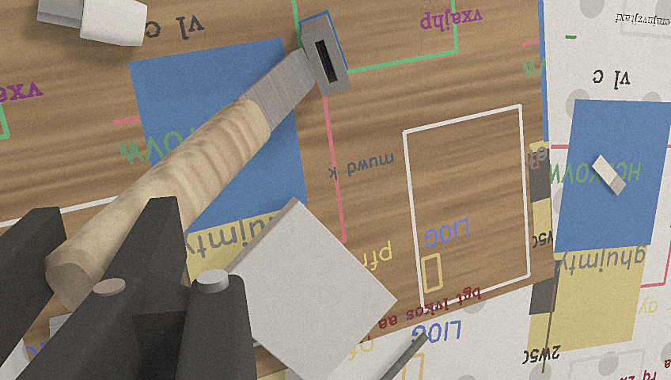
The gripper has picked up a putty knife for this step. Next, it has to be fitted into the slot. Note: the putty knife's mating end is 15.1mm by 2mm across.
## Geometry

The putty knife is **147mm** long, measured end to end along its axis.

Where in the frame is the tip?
(308, 63)
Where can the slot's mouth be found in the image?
(326, 62)
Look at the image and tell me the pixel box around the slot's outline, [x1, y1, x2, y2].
[314, 39, 337, 83]
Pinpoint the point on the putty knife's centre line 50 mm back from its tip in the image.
(260, 110)
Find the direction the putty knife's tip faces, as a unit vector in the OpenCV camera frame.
[0.27, -0.47, 0.84]
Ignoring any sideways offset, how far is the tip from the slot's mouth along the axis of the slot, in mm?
Unclear from nearly end-on: roughly 0 to 23 mm. A side view would help.
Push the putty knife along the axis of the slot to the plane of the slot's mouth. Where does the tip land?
(308, 62)
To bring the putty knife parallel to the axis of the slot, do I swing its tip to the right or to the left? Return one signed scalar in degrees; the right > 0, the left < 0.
-18.4
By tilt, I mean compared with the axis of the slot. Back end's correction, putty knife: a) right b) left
a
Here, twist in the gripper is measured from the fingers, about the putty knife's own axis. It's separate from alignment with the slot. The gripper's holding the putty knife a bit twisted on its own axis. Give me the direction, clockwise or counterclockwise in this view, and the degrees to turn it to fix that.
Clockwise, 21.8°
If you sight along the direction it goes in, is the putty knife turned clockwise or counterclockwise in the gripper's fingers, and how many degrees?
Counterclockwise, 21.8 degrees
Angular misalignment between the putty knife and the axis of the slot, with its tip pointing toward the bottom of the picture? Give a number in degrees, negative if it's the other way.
-7.0
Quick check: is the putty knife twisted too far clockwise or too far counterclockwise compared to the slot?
counterclockwise
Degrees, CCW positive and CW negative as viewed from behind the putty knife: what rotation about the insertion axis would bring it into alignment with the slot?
-5.9°
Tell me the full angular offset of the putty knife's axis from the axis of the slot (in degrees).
19.8°
